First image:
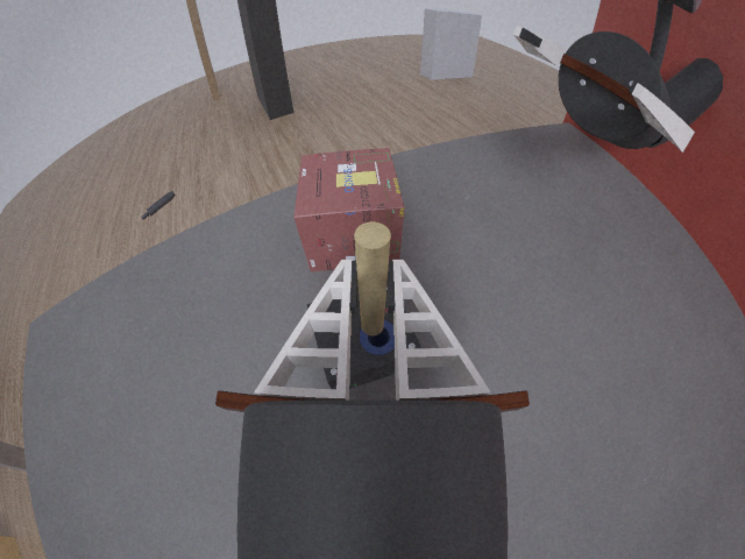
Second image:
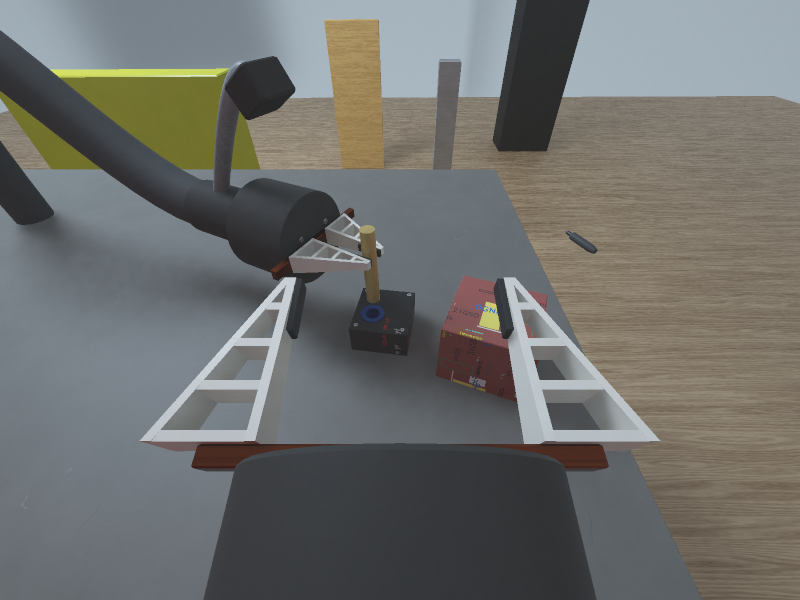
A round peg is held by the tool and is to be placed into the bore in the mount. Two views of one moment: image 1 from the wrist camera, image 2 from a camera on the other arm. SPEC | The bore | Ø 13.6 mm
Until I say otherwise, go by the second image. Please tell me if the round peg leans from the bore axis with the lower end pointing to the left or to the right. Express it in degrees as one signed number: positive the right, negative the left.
0.4
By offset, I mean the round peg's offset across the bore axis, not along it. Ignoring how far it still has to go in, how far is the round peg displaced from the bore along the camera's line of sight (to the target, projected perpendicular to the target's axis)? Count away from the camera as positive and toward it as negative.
+2.9 mm
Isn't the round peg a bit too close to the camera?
No
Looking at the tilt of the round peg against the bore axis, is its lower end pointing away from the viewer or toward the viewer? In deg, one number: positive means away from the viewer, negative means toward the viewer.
0.6
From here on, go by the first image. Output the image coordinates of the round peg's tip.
[372, 325]
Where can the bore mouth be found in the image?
[378, 336]
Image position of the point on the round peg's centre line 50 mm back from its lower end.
[372, 275]
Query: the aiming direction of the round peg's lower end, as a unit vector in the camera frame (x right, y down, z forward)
[0.00, 0.54, 0.84]
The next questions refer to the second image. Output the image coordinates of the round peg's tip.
[373, 298]
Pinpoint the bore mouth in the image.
[372, 313]
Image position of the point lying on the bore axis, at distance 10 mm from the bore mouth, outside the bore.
[371, 305]
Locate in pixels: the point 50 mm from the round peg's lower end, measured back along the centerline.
[369, 255]
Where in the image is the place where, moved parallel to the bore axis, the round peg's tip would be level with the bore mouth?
[374, 310]
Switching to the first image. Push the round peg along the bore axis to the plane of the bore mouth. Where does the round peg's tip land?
[372, 336]
